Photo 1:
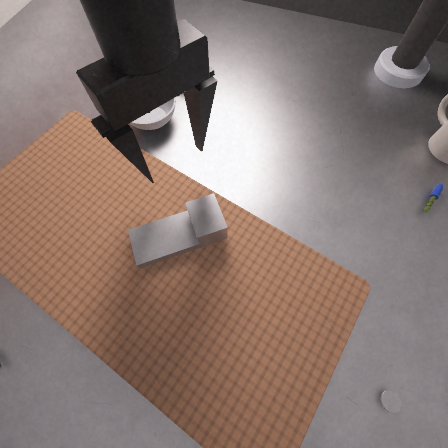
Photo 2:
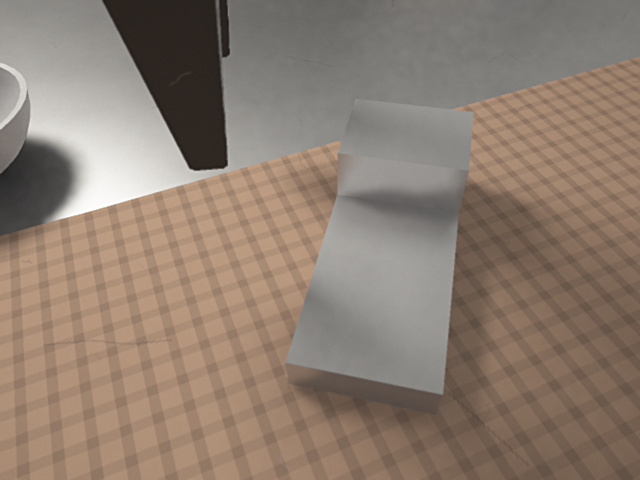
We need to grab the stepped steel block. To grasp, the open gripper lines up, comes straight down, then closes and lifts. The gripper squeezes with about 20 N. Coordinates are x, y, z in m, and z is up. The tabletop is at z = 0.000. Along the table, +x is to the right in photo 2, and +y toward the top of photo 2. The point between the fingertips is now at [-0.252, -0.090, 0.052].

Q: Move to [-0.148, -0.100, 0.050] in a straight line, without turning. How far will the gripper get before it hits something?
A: All the way
